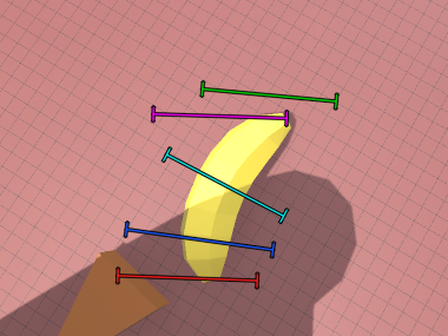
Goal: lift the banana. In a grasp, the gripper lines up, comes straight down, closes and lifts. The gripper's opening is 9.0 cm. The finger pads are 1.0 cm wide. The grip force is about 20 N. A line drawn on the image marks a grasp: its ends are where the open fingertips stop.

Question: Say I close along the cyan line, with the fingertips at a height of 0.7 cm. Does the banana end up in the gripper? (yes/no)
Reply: yes
